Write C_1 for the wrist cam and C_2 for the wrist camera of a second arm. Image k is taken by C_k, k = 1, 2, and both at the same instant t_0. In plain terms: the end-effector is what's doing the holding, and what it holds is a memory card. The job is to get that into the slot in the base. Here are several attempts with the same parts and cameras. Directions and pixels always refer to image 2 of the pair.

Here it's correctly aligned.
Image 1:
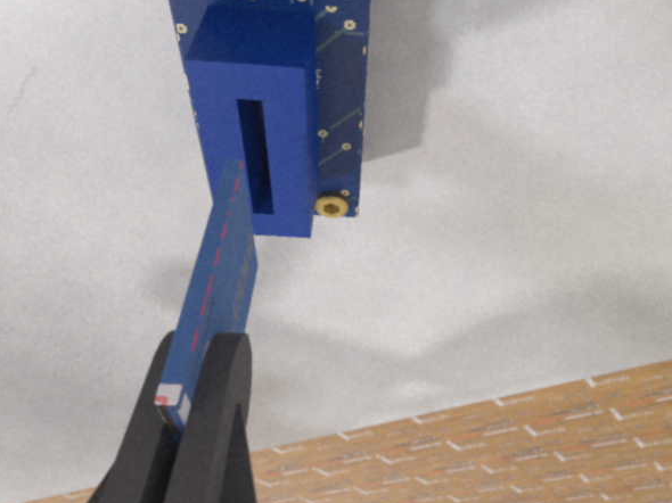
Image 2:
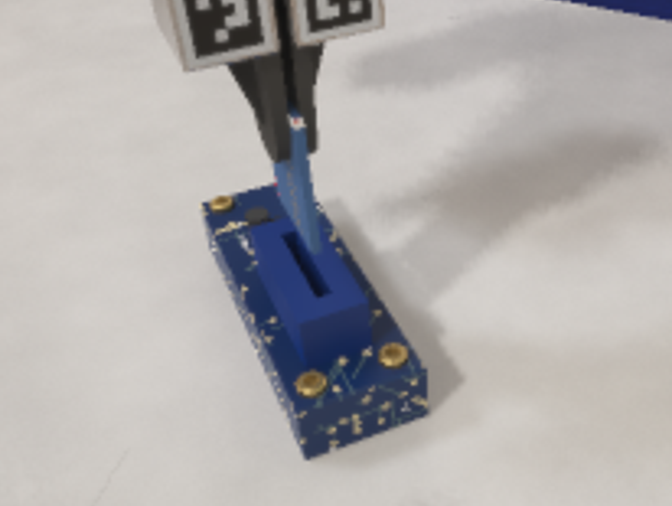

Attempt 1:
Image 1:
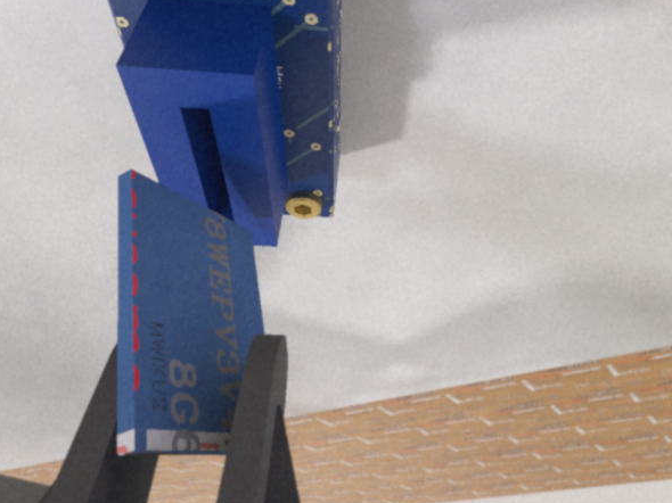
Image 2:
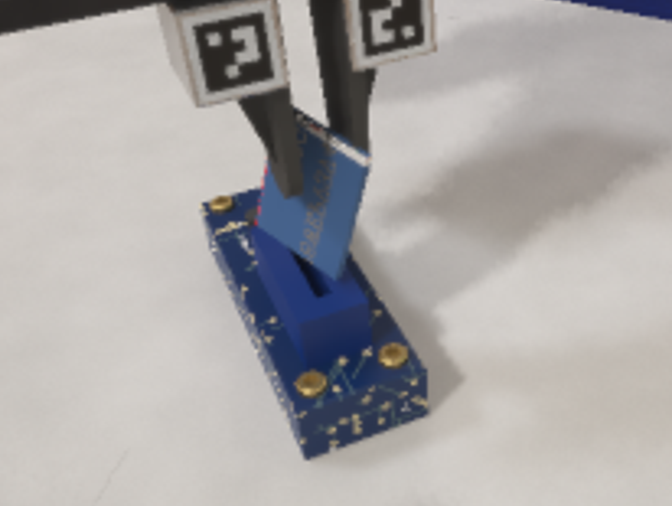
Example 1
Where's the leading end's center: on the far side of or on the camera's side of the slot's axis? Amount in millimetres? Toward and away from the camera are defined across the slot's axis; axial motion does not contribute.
Camera's side, 2 mm
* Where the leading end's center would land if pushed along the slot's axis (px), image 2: [300, 268]
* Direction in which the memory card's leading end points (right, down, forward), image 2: [-0.26, 0.74, 0.62]
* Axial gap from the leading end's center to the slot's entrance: 5 mm
